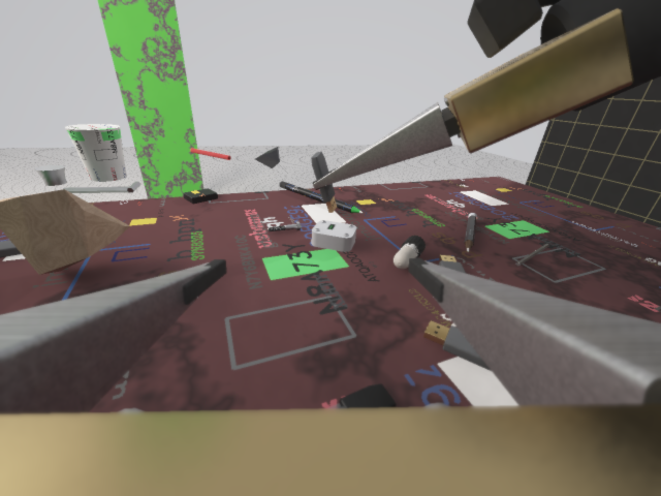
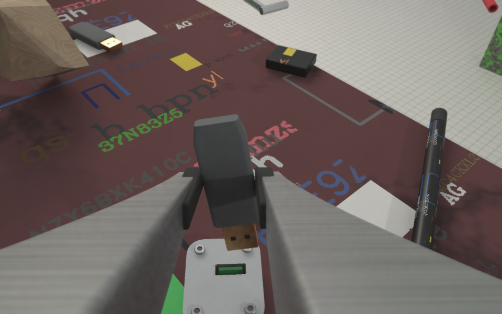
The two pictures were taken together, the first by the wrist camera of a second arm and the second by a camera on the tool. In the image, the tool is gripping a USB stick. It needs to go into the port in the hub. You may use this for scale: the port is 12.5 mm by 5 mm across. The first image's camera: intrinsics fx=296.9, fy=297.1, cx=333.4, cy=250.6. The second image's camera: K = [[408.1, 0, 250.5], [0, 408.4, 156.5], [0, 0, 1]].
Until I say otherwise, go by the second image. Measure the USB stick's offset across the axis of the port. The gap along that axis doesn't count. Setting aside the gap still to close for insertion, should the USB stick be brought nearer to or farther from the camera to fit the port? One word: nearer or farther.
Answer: nearer

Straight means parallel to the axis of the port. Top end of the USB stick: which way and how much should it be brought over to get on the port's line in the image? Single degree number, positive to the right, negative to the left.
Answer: 9°

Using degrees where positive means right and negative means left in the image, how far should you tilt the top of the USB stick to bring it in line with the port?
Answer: 9°

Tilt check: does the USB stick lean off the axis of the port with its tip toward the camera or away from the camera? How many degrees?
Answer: Toward, 17 deg
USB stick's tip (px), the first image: (332, 209)
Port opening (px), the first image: (331, 226)
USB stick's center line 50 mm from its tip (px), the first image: (317, 157)
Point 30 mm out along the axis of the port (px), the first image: (333, 196)
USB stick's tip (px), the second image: (242, 245)
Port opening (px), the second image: (230, 269)
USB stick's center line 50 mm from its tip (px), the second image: (217, 126)
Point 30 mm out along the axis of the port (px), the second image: (228, 224)
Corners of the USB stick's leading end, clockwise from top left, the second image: (227, 243), (258, 240), (258, 247), (227, 251)
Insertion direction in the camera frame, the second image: [-0.01, 0.72, 0.69]
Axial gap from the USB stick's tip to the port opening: 15.0 mm
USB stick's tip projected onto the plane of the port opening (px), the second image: (243, 266)
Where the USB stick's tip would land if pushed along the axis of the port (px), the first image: (332, 224)
